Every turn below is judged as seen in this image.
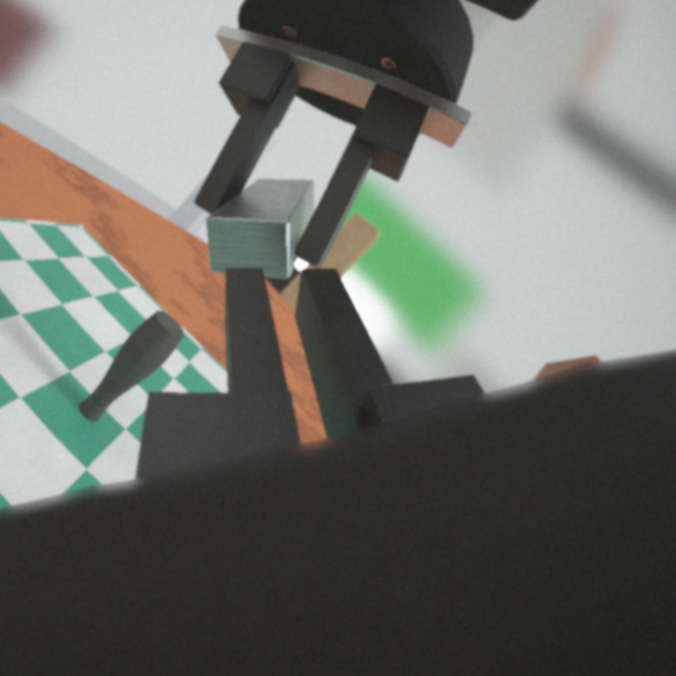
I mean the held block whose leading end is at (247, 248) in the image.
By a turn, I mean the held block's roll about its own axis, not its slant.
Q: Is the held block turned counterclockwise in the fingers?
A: Yes
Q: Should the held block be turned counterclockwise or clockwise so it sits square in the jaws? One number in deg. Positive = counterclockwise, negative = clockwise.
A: -21
